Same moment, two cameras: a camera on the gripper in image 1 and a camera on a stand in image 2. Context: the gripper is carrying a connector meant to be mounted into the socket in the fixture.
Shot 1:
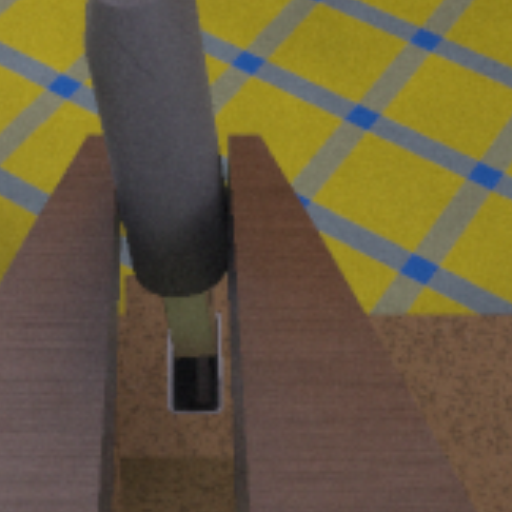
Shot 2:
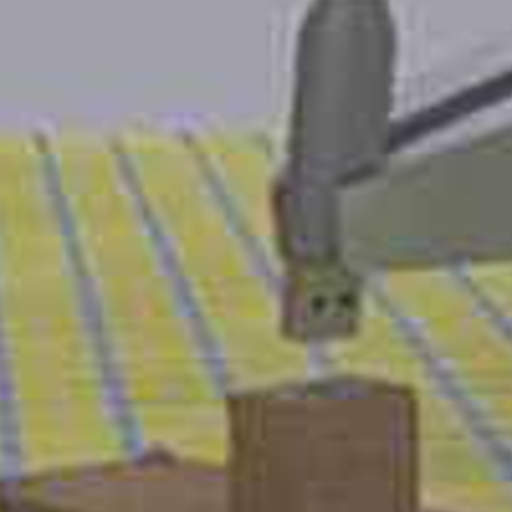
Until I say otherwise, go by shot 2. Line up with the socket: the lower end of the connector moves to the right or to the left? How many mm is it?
0 mm
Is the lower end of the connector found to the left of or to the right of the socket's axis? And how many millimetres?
0 mm
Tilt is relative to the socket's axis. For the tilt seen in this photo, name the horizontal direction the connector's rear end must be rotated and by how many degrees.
Left, 6.3°
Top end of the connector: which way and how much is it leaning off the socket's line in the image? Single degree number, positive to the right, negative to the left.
6.3°
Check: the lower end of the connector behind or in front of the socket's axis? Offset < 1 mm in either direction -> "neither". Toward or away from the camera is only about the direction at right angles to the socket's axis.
neither
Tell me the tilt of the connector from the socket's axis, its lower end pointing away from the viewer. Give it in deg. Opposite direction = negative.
3.8
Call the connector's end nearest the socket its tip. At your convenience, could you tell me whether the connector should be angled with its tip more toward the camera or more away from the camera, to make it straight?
Toward
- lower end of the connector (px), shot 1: (194, 309)
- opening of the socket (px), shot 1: (195, 360)
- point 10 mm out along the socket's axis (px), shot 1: (195, 302)
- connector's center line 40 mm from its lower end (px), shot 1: (146, 49)
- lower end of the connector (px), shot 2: (318, 336)
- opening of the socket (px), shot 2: (322, 389)
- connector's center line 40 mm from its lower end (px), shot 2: (345, 64)
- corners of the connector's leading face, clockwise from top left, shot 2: (277, 335), (339, 329), (359, 336), (297, 342)
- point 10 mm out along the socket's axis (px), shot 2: (321, 322)
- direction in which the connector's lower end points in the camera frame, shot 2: [-0.12, 0.96, 0.27]
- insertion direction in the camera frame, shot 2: [-0.01, 0.98, 0.22]
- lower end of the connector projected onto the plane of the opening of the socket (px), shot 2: (319, 390)
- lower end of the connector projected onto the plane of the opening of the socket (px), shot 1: (194, 355)
